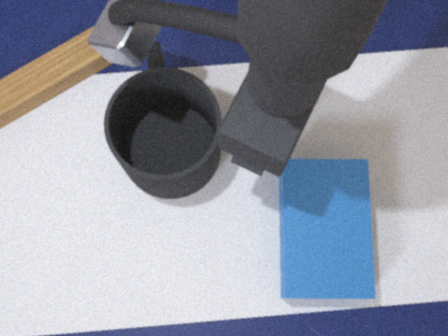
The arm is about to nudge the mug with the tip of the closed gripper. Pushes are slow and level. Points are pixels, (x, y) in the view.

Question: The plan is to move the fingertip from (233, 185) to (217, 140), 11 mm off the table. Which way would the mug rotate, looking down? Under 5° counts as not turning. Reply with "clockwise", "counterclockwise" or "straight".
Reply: counterclockwise
